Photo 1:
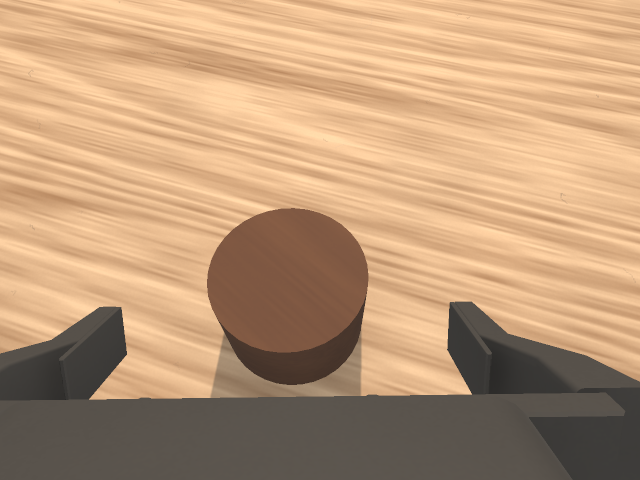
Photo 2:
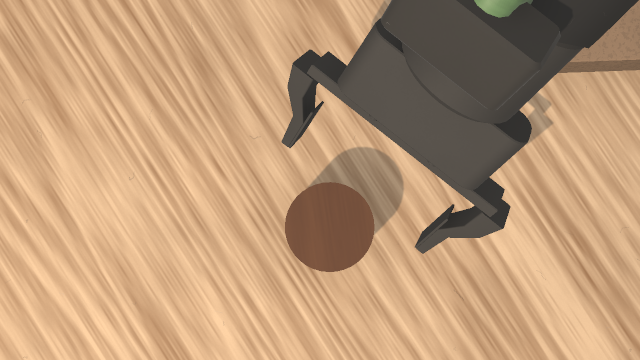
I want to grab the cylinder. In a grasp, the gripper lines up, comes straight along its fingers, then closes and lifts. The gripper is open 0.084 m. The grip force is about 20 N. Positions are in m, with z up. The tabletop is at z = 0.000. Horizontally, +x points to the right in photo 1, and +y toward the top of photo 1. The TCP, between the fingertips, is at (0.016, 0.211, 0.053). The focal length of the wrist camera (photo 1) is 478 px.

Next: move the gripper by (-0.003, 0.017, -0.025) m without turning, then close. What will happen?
It's held firmly, and lifts cleanly.

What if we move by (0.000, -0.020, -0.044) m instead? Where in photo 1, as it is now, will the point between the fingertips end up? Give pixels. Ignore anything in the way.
(293, 439)

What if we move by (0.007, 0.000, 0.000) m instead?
(314, 328)
